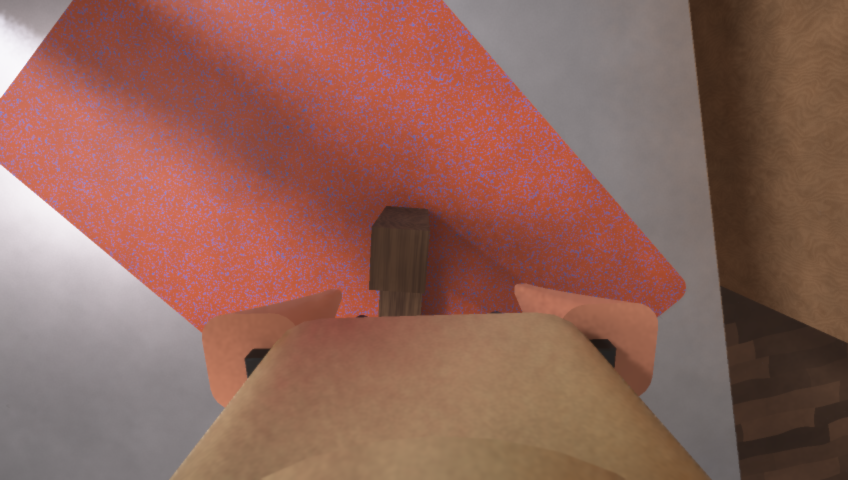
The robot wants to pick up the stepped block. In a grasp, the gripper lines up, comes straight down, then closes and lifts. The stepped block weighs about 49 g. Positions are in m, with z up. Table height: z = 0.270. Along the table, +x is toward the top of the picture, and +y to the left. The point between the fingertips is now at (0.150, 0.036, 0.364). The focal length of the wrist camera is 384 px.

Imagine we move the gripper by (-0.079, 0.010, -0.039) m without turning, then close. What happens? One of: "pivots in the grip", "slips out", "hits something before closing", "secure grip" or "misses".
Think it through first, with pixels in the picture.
Open fingertips: (344, 403) and (471, 400)
Their height above the table: 0.055 m
Way in: clear.
Between the pads: nothing. They close 0.066 m to the side of it.
Answer: misses

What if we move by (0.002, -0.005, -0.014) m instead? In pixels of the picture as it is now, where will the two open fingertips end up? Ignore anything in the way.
(360, 278) and (519, 273)

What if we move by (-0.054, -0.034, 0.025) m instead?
(425, 453) and (612, 448)

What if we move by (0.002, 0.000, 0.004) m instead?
(339, 293) and (517, 288)

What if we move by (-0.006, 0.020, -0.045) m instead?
(322, 274) and (456, 270)
